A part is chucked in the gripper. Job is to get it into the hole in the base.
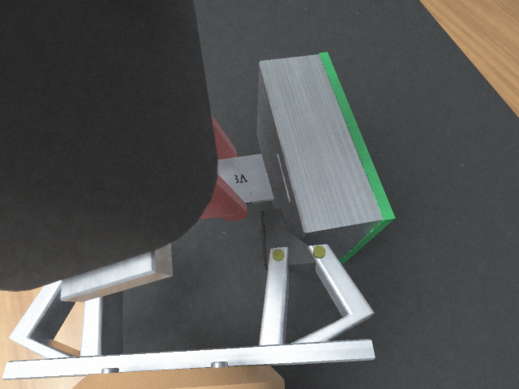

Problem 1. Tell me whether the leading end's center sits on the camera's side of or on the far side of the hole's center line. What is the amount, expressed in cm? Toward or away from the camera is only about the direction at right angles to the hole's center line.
Hard to tell from this view: probably between 0.3 cm to the camera's side and 0.8 cm to the far side. I'd look again from closer, or from another side.
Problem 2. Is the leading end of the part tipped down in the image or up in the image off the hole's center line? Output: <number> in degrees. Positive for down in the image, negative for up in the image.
0
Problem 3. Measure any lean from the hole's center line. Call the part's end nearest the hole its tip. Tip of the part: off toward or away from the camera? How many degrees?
Away, 6°
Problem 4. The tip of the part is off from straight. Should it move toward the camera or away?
toward
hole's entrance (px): x=283, y=175
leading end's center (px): x=267, y=176
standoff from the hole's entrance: 0.6 cm
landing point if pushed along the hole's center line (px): x=281, y=174
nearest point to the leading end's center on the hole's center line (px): x=269, y=177
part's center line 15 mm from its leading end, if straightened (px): x=235, y=181
